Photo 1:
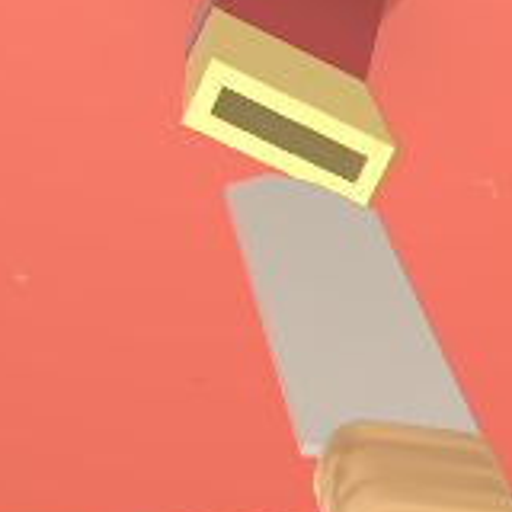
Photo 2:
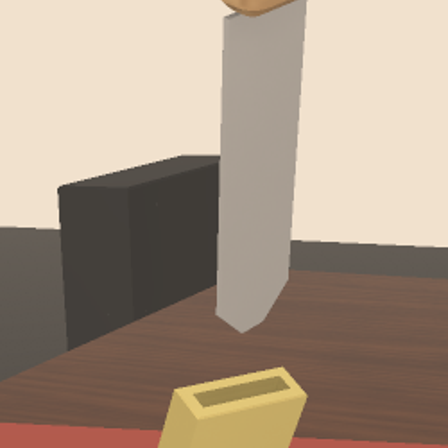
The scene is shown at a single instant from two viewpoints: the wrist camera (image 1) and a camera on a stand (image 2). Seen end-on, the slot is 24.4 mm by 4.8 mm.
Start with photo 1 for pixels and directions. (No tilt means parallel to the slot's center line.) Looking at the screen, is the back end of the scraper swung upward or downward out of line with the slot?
downward

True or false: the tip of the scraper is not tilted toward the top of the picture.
False

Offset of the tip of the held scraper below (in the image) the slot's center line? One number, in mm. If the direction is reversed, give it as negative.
3

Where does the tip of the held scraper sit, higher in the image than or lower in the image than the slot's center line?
lower

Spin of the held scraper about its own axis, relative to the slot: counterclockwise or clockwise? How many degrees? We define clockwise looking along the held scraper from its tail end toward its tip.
counterclockwise, 13°

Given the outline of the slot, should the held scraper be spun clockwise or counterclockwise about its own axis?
clockwise
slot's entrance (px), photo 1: [290, 135]
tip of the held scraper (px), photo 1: [291, 179]
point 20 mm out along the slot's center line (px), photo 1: [296, 164]
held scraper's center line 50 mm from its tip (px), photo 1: [357, 349]
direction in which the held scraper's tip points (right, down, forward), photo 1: [-0.29, -0.45, 0.84]
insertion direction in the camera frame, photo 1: [-0.20, -0.29, 0.94]
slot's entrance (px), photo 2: [242, 391]
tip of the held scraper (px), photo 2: [251, 326]
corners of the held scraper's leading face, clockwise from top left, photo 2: [239, 332], [260, 320], [262, 321], [242, 333]
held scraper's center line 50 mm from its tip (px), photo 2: [260, 120]
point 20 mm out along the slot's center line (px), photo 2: [264, 322]
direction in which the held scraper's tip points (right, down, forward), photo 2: [0.01, 0.75, 0.66]
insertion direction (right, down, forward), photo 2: [-0.20, 0.72, 0.66]
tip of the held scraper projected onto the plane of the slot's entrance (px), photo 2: [233, 384]
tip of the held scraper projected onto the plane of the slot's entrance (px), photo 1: [286, 154]
